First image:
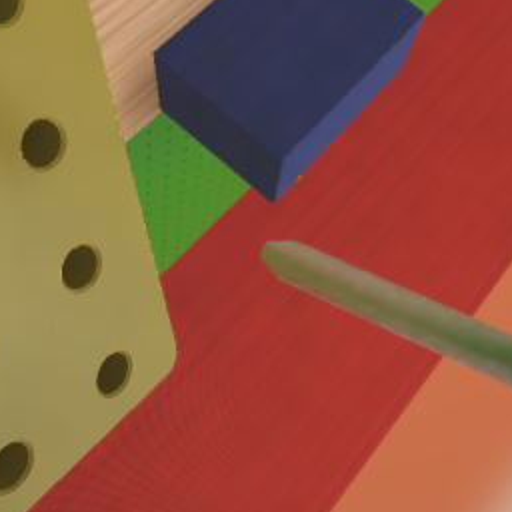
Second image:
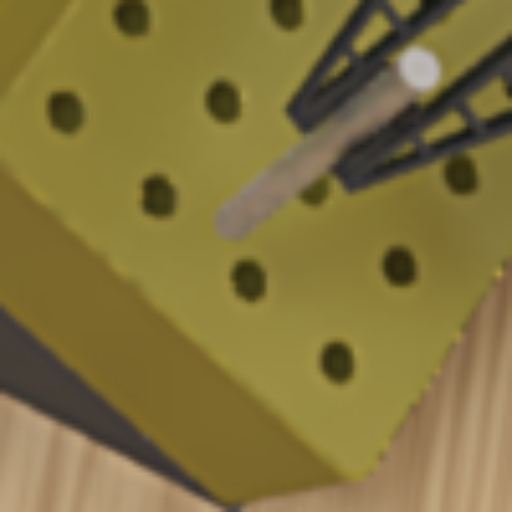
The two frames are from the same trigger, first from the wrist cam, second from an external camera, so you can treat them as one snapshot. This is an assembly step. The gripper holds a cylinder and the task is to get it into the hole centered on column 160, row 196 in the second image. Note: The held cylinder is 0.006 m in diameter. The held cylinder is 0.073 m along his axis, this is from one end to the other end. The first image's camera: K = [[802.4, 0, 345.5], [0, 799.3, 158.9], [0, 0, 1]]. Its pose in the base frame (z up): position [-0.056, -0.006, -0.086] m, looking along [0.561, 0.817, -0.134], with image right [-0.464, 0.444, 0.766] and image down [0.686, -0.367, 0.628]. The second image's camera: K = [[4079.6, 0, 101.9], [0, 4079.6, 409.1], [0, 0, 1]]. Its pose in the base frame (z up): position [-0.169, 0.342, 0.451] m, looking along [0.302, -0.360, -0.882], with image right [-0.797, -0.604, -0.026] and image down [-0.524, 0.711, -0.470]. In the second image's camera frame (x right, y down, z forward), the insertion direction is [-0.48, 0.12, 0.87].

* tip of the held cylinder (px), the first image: (267, 250)
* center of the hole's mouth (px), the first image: (82, 267)
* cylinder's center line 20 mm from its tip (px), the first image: (387, 305)
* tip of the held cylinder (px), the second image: (224, 229)
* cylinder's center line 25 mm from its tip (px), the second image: (286, 178)
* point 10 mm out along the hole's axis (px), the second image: (190, 186)
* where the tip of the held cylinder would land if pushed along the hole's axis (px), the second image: (139, 256)
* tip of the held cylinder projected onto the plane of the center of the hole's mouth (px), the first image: (126, 217)
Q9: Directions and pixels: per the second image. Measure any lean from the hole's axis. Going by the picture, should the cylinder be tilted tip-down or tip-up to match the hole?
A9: tip-up
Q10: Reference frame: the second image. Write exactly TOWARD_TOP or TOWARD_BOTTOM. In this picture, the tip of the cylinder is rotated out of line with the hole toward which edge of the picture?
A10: TOWARD_BOTTOM
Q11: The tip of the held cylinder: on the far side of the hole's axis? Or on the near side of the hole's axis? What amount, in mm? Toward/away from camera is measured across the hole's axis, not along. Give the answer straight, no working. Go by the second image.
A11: 7.4 mm to the near side
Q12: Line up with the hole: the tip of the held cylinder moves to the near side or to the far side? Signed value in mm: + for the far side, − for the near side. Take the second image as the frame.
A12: 7.4
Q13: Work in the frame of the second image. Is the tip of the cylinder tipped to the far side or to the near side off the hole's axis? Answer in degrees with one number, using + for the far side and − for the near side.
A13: 4.4
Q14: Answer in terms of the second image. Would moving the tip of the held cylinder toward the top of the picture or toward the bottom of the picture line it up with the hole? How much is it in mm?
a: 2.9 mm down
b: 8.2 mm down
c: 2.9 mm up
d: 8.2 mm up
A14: d
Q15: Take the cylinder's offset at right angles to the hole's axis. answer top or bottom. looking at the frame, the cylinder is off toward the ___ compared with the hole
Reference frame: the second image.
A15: bottom
